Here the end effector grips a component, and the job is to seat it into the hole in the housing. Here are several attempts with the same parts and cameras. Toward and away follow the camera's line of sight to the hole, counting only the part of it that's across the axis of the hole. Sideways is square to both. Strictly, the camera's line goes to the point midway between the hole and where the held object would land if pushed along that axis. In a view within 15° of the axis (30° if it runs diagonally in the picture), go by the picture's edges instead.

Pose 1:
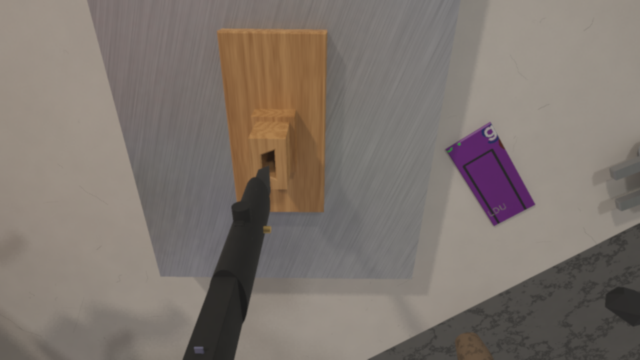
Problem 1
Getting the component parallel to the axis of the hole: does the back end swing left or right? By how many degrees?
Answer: 0°
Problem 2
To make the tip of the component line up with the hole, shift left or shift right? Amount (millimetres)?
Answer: 0 mm
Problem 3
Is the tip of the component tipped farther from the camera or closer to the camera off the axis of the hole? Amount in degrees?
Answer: 0°
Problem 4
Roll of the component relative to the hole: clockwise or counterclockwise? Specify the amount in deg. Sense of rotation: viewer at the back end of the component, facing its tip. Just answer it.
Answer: 0°
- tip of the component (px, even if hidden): [265, 175]
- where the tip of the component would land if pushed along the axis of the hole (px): [268, 164]
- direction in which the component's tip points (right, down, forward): [0.00, -0.48, 0.88]

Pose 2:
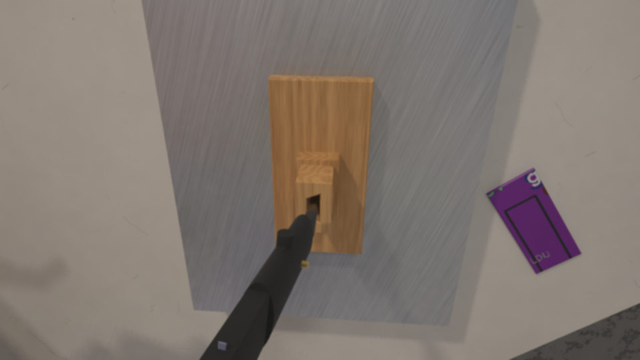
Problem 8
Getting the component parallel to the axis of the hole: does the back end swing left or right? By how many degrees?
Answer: 8° right
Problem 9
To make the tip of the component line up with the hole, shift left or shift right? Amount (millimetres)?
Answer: 0 mm
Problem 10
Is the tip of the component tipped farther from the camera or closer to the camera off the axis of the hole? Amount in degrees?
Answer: 7° farther
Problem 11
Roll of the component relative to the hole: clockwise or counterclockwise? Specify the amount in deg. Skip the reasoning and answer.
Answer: 6° clockwise
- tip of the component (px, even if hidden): [312, 219]
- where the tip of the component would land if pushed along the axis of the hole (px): [313, 212]
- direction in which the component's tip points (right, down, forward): [0.19, -0.27, 0.94]

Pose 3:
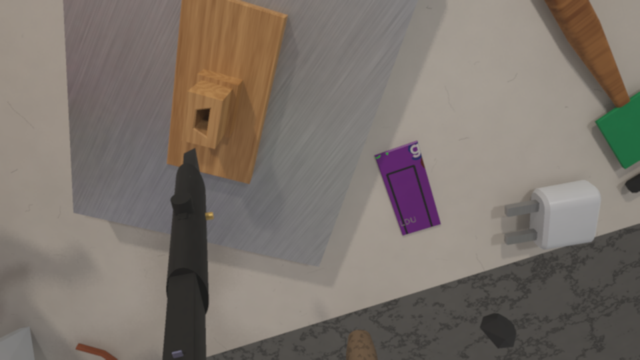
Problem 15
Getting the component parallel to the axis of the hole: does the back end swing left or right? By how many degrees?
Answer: 16° left
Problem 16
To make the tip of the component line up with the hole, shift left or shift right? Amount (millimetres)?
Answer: 4 mm left
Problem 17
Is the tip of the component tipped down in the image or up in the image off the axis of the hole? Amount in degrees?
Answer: 6° up
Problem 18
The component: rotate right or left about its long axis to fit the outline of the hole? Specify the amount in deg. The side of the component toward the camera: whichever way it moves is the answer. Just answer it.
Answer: 15° right
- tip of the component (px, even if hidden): [191, 158]
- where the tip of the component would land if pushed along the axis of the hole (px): [213, 129]
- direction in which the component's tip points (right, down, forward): [-0.27, -0.55, 0.79]

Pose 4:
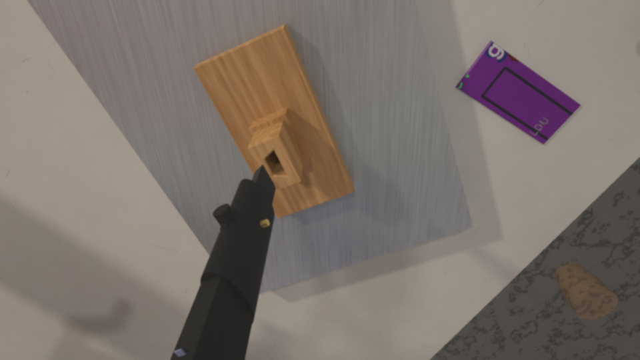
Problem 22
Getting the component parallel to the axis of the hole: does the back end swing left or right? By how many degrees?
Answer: 0°
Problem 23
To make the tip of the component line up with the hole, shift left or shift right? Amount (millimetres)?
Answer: 2 mm right
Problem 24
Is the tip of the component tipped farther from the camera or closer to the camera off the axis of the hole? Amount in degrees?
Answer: 0°
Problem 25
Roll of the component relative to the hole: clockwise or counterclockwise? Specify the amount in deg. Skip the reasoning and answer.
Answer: 2° counterclockwise
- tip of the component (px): [265, 175]
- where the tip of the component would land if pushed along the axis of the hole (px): [270, 157]
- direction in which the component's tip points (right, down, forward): [0.00, -0.48, 0.88]

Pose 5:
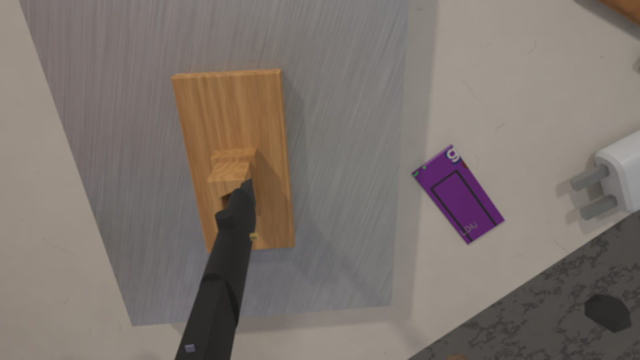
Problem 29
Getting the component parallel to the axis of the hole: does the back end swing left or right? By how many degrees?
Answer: 0°
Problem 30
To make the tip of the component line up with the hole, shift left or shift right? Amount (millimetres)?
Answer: 5 mm left
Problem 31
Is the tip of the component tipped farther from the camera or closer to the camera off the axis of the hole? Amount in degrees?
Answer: 0°
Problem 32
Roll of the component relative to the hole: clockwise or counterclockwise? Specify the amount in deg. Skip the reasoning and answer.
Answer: 3° counterclockwise
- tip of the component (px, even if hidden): [249, 188]
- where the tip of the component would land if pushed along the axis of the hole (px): [249, 187]
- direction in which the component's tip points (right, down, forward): [-0.07, -0.42, 0.91]

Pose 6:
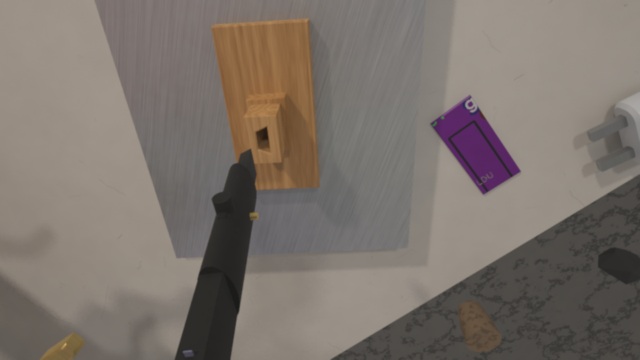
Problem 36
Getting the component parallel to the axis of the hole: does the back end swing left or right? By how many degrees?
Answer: 5° left
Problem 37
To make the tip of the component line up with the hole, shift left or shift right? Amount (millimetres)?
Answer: 2 mm right
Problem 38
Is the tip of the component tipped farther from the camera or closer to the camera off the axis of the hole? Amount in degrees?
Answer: 3° closer
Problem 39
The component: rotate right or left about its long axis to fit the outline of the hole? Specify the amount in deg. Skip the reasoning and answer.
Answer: 2° right
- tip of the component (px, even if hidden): [248, 159]
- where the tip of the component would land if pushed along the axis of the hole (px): [261, 128]
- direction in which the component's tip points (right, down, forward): [-0.06, -0.55, 0.83]

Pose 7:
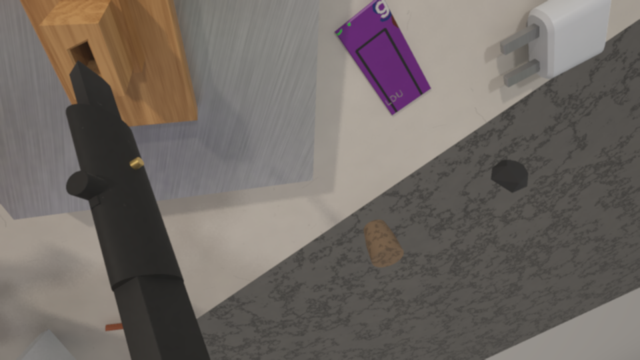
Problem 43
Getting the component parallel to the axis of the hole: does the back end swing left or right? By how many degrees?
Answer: 23° left
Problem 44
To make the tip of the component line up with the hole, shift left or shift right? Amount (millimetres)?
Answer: 1 mm left
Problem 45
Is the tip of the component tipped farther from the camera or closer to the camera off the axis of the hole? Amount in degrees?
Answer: 4° closer
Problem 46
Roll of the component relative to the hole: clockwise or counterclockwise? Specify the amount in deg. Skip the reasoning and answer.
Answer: 24° counterclockwise
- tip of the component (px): [86, 72]
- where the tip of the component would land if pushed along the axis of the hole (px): [95, 52]
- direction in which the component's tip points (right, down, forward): [-0.46, -0.80, 0.39]

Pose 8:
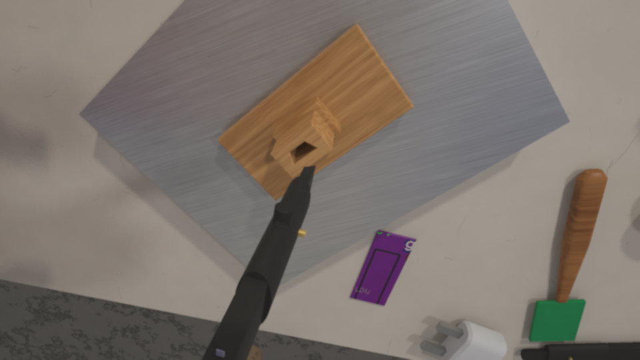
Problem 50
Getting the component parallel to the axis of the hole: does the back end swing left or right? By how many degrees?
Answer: 6° right
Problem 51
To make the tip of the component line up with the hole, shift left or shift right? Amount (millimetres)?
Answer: 5 mm left
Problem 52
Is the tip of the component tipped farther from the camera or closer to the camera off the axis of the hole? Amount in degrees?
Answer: 2° closer
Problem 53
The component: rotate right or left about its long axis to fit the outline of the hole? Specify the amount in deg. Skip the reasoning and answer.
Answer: 40° right
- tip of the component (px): [308, 174]
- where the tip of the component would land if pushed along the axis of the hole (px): [313, 151]
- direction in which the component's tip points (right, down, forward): [0.18, -0.48, 0.86]
